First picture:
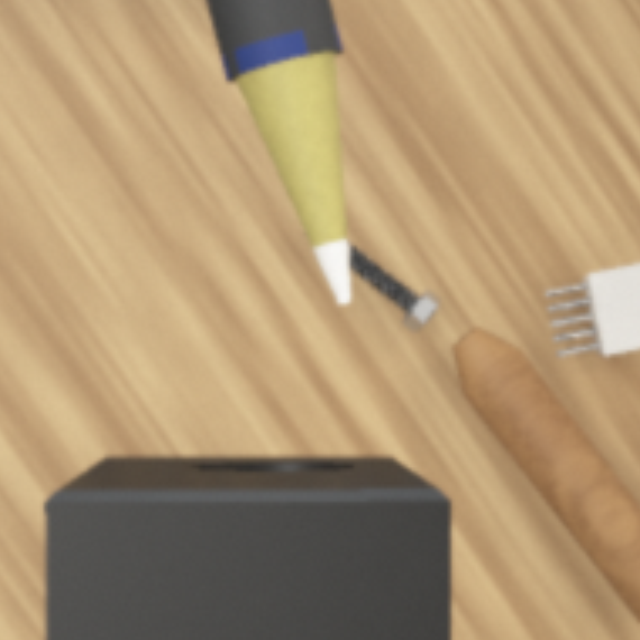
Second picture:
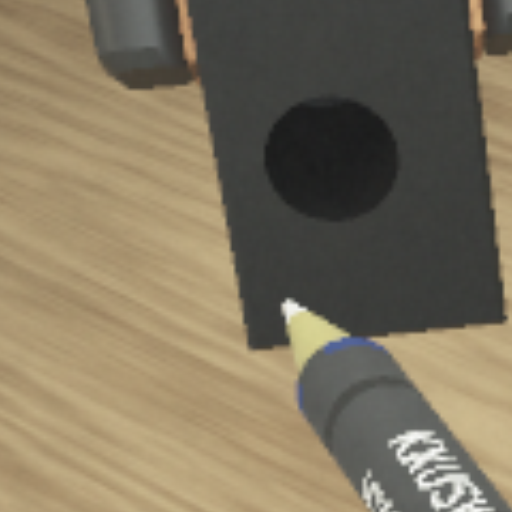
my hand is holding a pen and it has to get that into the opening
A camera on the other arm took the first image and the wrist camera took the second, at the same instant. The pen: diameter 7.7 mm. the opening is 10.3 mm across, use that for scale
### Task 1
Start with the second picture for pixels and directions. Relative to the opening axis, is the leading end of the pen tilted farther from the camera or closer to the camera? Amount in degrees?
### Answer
farther, 2°
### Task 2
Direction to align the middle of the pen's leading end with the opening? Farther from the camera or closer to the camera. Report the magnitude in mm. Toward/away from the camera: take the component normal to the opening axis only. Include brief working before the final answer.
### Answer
The second picture: leading end at [288, 305], opening at [332, 159]
The first picture: leading end at [345, 302], opening at [273, 466]
Let g be the gap along the axis, d the offset away from the second picture's camera, and s the offset to the right in the second picture
s ≈ -4.4 mm
In the second picture it looks 10.5 mm out along the axis: 0.39 g + 0.92 d + 0.02 s = 10.5
In the first picture it looks 10.6 mm out along the axis: 1.0 g + 0.05 d = 10.6
Solving: g = 10.2 mm, d = 7.2 mm
=> closer, 7.2 mm
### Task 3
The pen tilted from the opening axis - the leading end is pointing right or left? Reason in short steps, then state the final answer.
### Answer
Leading end at [288, 305]
30 mm back along its center line: [410, 470]
If it were straight, that would be at [304, 499]
The difference has a component of 109.1 px right
At about 14.87 px/mm, that's 109.1 / 14.87 = 7.3 mm
Its rear end leans asin(7.3 / 30) = 14° that way, so its leading end points left
=> left
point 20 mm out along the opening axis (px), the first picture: [271, 142]
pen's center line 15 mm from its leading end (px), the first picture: [287, 76]
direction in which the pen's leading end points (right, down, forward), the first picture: [0.25, 0.96, 0.10]
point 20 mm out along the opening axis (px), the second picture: [345, 270]
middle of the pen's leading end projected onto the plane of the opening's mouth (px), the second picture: [283, 248]
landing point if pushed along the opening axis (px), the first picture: [345, 461]
